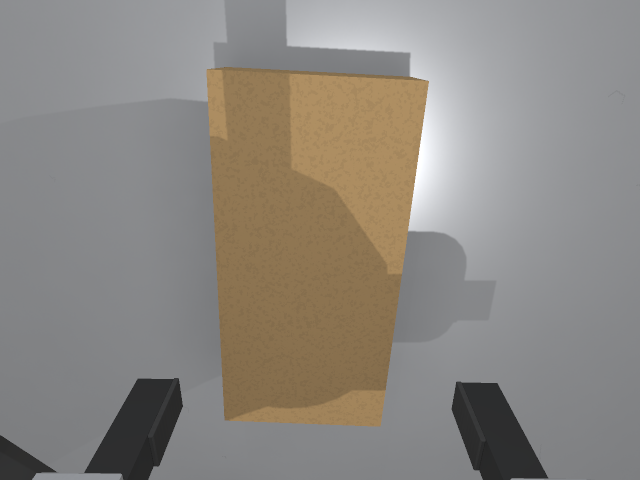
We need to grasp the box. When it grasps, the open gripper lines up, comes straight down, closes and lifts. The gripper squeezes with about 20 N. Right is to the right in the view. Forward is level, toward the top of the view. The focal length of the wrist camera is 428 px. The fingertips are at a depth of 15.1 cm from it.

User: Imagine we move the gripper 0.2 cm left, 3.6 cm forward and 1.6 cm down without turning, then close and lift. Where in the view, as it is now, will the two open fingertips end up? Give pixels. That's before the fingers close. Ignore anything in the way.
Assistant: [176, 280] and [447, 283]

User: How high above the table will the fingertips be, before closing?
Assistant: 3.3 cm

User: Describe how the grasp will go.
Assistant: The fingers miss it, and close on air.

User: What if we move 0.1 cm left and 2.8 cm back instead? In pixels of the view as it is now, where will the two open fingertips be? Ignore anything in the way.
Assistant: [188, 449] and [441, 452]

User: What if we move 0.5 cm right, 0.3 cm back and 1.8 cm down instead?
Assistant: [208, 363] and [452, 366]
